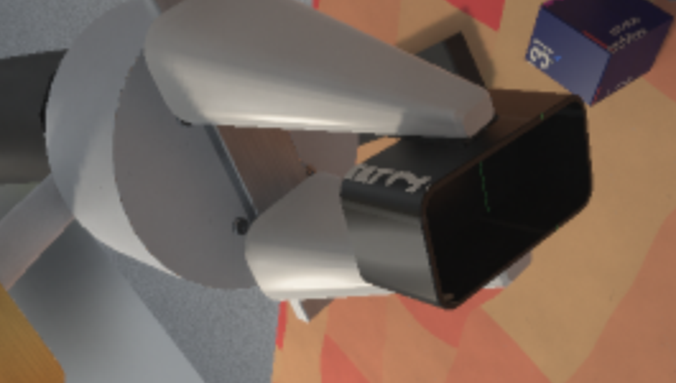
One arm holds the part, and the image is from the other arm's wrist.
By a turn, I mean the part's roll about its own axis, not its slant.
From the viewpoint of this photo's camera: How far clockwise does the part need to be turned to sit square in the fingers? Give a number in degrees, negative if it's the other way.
-8
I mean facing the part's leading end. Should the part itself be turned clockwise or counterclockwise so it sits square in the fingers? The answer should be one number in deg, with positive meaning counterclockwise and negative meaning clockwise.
8
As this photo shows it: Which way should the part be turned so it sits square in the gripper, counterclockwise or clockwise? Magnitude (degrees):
8° counterclockwise
